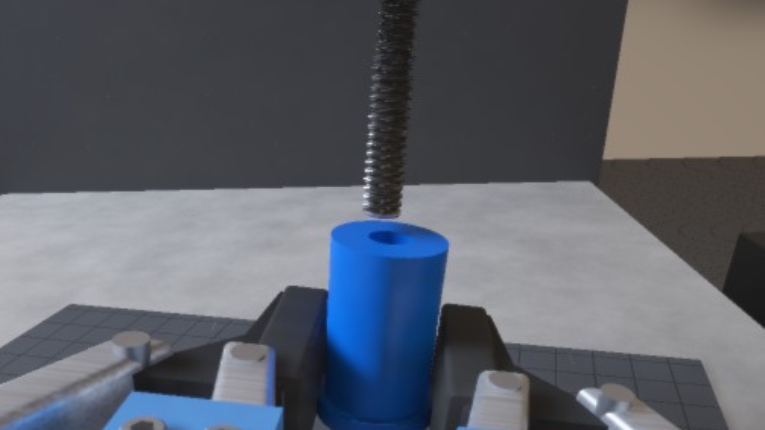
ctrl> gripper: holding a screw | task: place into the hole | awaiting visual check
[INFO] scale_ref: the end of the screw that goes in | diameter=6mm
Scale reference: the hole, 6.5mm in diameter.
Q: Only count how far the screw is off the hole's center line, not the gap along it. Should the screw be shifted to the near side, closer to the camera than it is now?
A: Yes
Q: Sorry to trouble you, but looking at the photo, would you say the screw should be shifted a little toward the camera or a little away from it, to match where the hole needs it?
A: toward
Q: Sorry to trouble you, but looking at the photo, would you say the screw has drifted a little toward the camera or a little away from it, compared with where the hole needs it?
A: away
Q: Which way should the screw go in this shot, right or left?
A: It should go right.
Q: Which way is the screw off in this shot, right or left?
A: It's off to the left.
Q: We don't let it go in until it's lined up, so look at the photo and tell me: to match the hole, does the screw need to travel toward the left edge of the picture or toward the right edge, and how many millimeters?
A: Toward the right edge, 2 mm
